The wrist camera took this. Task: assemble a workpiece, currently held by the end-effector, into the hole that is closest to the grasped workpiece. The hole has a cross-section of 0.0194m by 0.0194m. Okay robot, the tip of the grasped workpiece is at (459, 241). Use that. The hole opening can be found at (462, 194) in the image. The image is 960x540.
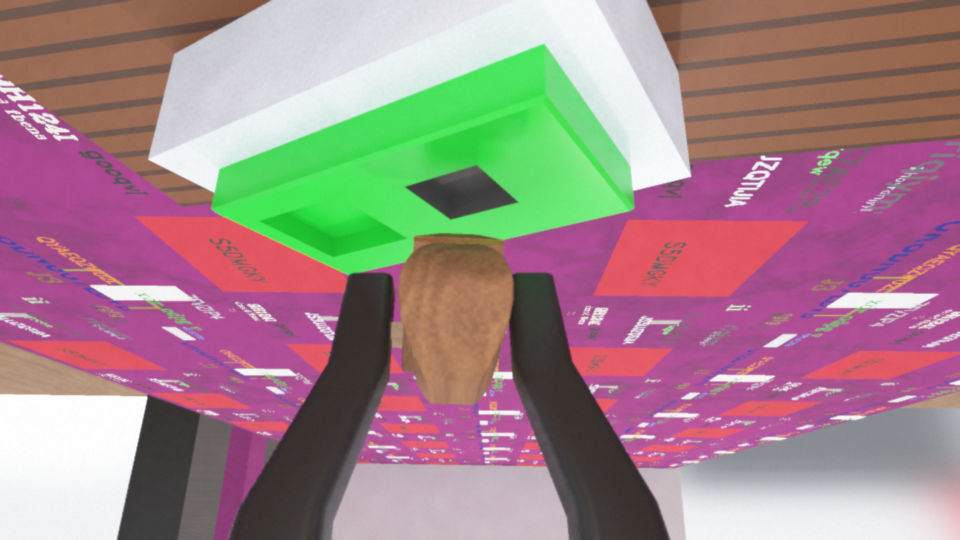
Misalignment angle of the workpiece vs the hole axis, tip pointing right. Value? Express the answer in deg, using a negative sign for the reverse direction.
0.6
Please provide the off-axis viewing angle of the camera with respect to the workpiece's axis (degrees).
64.8 deg
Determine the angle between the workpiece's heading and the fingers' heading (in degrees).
13.1 deg
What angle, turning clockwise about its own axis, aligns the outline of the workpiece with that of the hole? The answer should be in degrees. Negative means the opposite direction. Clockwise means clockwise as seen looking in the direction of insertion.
-33.2
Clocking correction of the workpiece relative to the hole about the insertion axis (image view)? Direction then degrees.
CCW 33.2 deg
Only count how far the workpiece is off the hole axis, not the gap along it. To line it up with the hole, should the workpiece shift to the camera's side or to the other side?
the camera's side
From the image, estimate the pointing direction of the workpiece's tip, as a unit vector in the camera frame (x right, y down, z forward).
[0.03, -0.92, 0.38]
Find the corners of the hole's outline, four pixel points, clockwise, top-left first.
(403, 186), (476, 164), (519, 202), (450, 219)
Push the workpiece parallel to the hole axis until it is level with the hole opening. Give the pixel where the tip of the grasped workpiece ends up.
(460, 198)
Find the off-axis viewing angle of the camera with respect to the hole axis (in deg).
61.5 deg
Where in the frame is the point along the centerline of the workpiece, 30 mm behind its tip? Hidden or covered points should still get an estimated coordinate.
(453, 370)
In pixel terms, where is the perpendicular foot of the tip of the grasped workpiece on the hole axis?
(461, 238)
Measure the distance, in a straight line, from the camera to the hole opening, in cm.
14.6 cm
